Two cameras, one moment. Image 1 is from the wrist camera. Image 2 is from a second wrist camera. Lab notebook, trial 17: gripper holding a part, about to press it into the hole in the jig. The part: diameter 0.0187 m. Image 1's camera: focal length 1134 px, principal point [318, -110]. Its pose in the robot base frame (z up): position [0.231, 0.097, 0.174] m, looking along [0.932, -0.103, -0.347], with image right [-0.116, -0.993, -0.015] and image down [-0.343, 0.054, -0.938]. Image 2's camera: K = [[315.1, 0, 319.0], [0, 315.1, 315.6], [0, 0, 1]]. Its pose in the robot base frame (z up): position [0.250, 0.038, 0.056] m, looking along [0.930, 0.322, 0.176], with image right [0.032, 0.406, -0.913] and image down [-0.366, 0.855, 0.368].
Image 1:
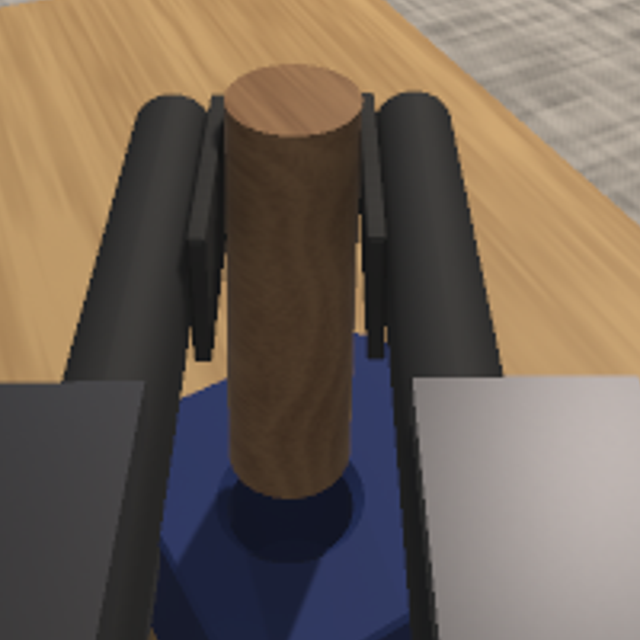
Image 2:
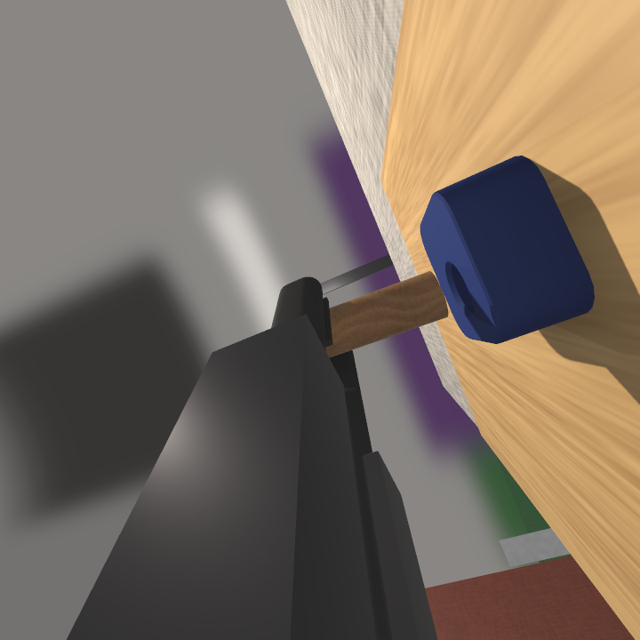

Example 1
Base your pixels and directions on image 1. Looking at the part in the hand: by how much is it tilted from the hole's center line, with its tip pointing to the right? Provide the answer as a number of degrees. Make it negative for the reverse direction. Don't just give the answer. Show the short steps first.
Tip at [289, 447]
50 mm back along its center line: [292, 170]
If it were straight, that would be at [280, 170]
The difference has a component of 11.6 px to the right
At about 7.23 px/mm, that's 11.6 / 7.23 = 1.6 mm
Its tail end leans asin(1.6 / 50) = 2° that way, so its tip points to the left
So: -2
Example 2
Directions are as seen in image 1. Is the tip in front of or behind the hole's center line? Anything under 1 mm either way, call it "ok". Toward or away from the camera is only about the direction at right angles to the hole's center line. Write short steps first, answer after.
Image 1: tip at [289, 447], hole at [290, 496]
Image 2: tip at [437, 294], hole at [458, 290]
Let g be the gap along the axis, d the offset away from image 1's camera, and s the offset to the right in image 1
s ≈ 0.1 mm
In image 1 it looks 6.7 mm out along the axis: 0.66 g + 0.75 d = 6.7
In image 2 it looks 7.2 mm out along the axis: 0.97 g + 0.21 d - 0.11 s = 7.2
Solving: g = 6.8 mm, d = 3.0 mm
So: Behind
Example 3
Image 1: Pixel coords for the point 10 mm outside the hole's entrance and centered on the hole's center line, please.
[288, 446]
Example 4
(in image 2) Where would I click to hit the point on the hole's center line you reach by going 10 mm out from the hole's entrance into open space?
[432, 300]
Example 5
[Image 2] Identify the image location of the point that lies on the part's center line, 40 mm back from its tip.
[338, 329]
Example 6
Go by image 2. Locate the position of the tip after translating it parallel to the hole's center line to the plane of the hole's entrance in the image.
[455, 287]
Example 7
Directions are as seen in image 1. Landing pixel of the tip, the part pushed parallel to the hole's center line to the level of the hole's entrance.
[290, 481]
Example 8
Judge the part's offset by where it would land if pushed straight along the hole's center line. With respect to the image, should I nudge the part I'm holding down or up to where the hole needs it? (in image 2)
down
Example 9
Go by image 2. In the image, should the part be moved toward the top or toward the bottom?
Bottom
